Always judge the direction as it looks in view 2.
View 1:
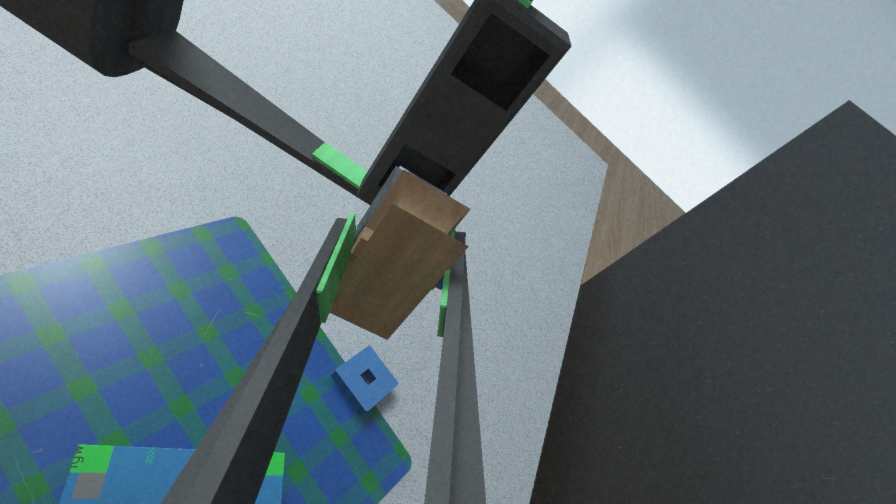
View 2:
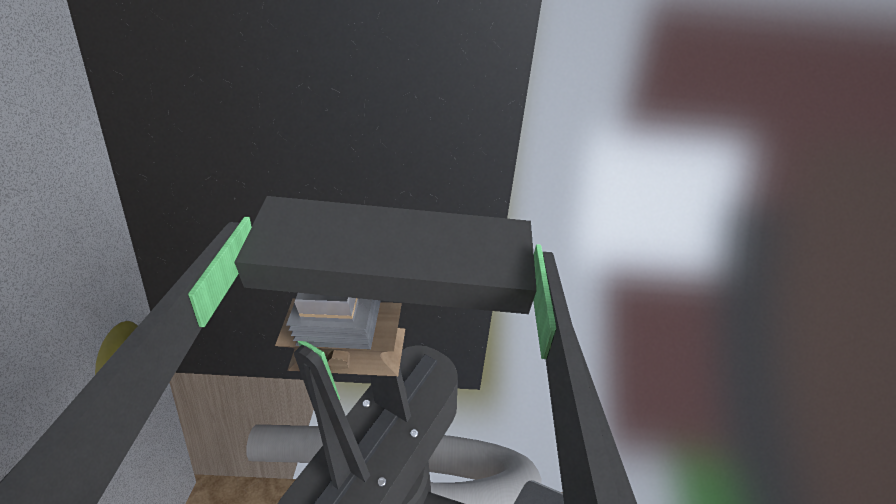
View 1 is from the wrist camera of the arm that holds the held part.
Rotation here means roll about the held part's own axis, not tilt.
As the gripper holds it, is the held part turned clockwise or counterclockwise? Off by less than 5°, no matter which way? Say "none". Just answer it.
counterclockwise

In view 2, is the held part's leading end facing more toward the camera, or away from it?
toward

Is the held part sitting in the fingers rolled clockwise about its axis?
no
